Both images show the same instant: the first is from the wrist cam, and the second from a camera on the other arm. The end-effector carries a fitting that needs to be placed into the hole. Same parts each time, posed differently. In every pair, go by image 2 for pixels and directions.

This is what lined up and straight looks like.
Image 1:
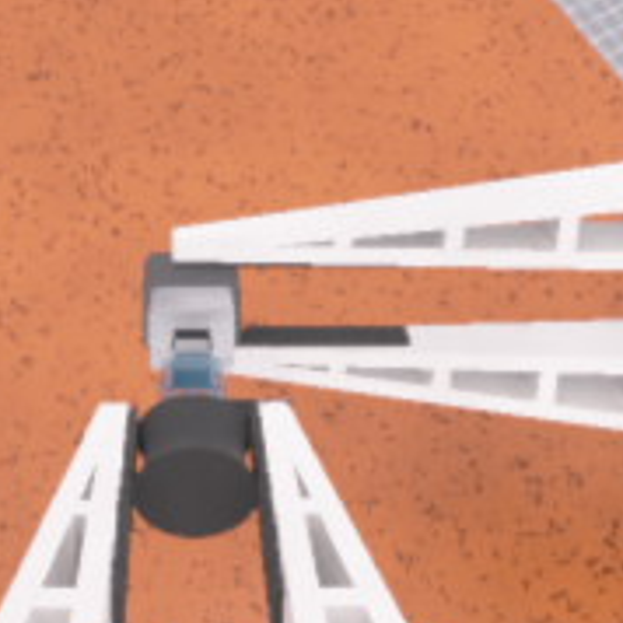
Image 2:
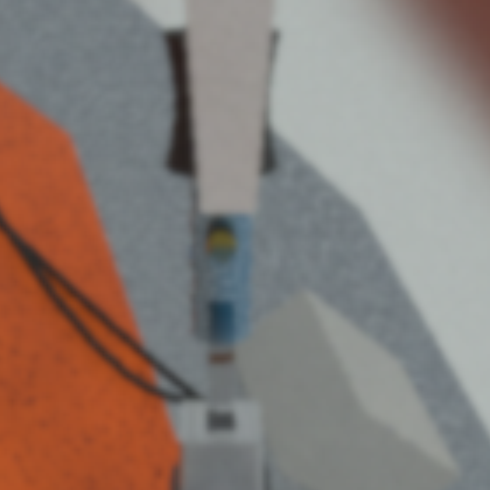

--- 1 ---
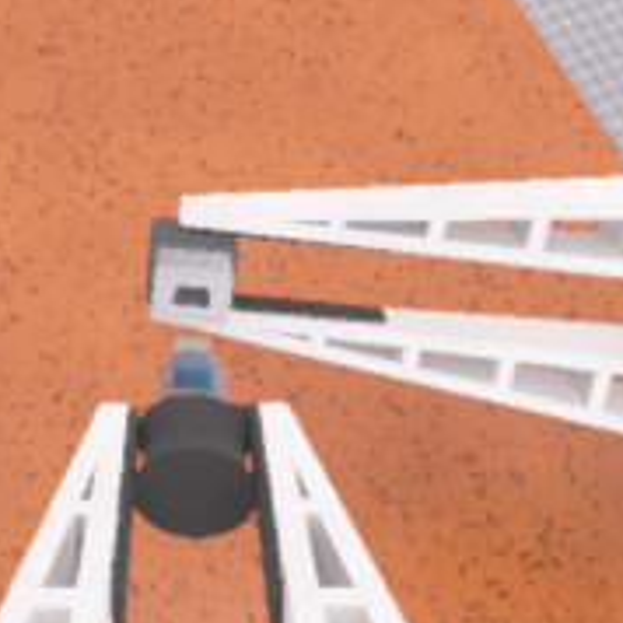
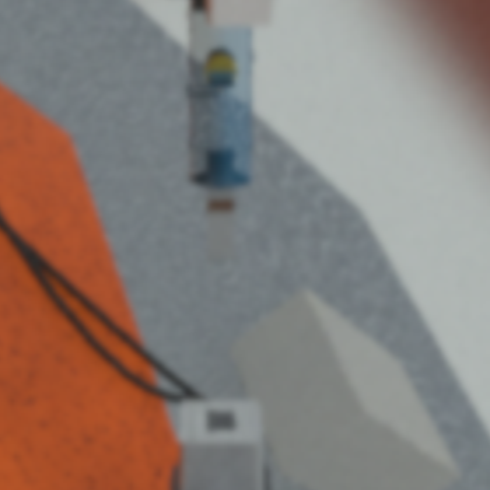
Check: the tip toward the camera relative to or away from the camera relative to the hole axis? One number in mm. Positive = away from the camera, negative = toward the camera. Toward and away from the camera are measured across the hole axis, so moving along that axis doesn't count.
0.1
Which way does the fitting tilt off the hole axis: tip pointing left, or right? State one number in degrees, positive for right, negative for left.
0
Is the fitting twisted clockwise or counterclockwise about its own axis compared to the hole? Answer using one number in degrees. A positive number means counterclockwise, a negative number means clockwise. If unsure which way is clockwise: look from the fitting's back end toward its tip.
0
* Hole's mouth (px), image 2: (220, 420)

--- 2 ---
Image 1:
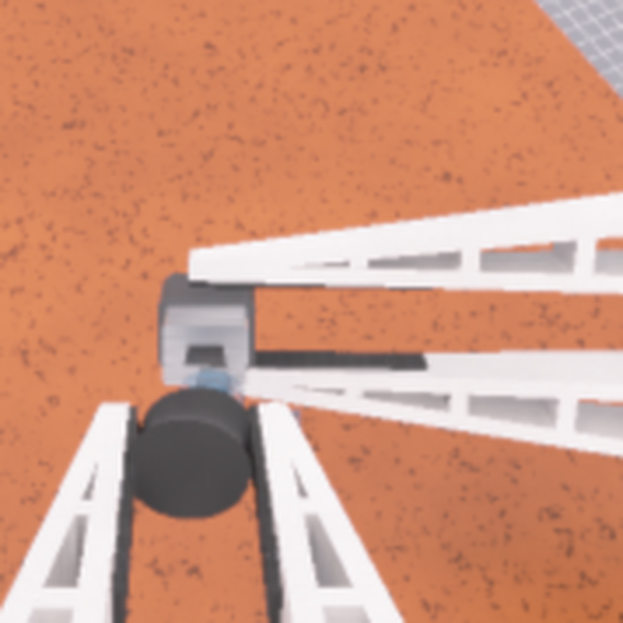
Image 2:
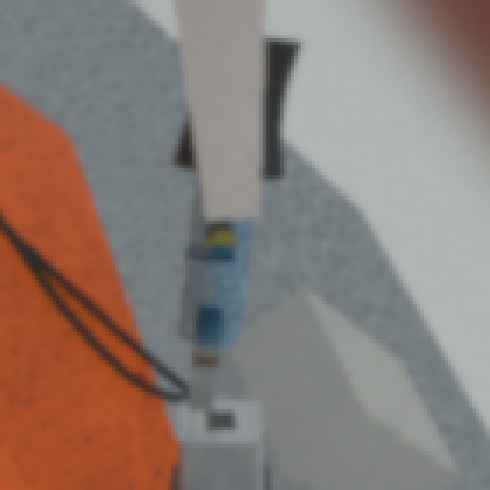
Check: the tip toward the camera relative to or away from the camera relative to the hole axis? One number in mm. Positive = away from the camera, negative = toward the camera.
-1.9
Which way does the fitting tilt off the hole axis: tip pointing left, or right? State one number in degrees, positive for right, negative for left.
-7
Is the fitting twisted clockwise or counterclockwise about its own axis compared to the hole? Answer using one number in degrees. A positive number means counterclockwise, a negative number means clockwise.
0
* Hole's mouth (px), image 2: (220, 420)

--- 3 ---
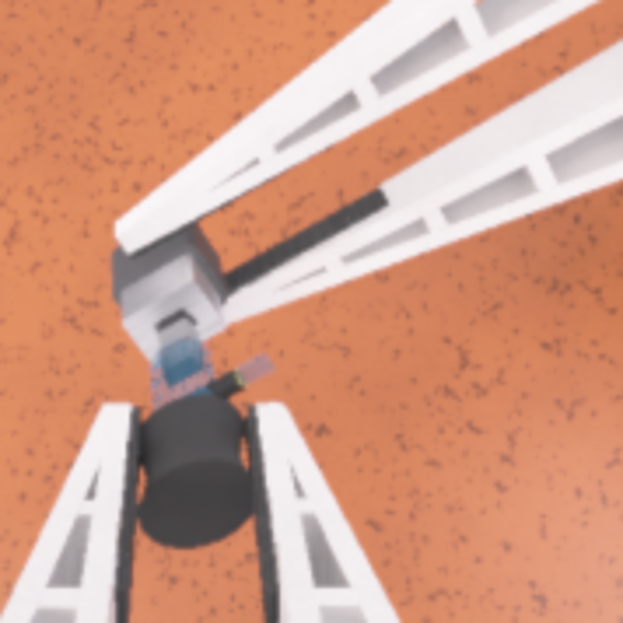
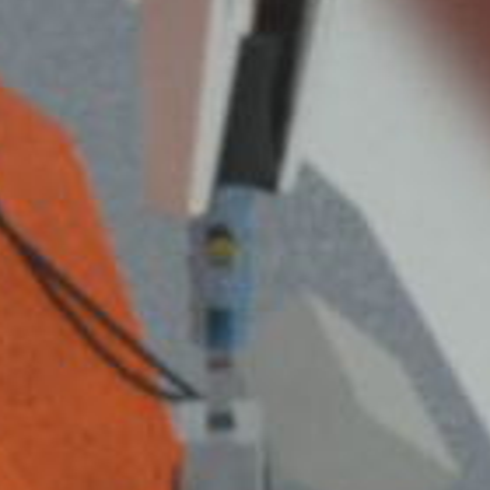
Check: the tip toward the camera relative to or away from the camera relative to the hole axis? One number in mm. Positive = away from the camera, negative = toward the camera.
-0.2
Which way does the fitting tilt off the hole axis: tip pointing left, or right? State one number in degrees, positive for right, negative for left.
0
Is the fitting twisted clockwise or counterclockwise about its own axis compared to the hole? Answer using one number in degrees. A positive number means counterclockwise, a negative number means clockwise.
0
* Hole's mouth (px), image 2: (220, 420)

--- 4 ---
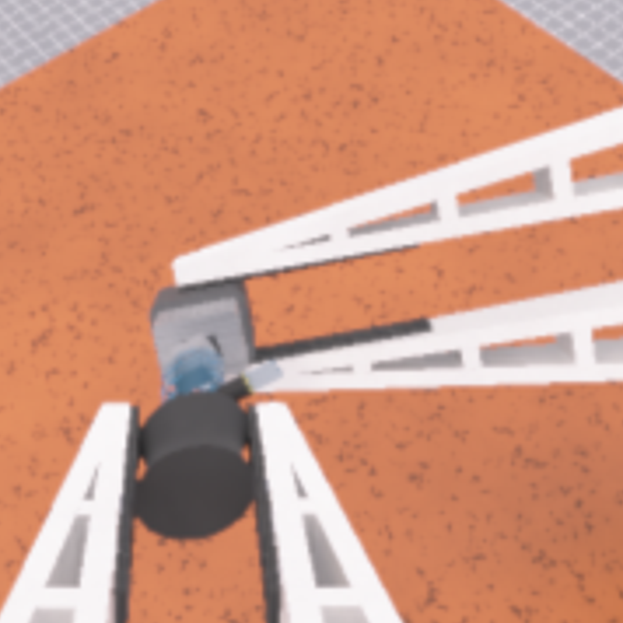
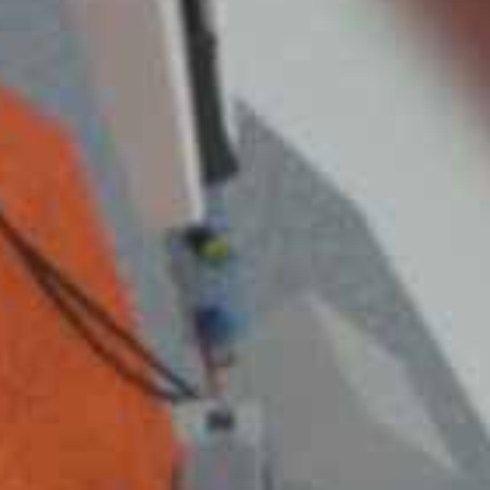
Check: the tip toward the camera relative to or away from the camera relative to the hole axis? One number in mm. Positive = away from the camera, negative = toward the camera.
0.9
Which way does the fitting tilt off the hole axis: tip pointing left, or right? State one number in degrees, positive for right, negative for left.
10
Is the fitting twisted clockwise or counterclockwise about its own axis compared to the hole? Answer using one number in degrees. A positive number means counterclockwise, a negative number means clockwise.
17
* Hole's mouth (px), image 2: (220, 420)
